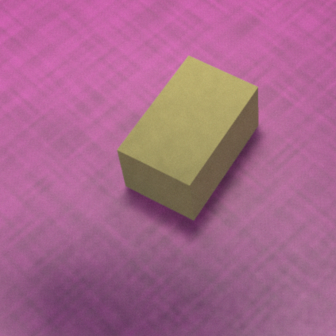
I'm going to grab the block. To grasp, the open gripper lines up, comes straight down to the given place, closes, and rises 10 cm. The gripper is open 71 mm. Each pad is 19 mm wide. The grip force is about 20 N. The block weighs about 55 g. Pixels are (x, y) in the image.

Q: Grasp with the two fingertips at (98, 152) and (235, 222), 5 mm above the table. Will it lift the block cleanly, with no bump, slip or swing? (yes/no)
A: yes
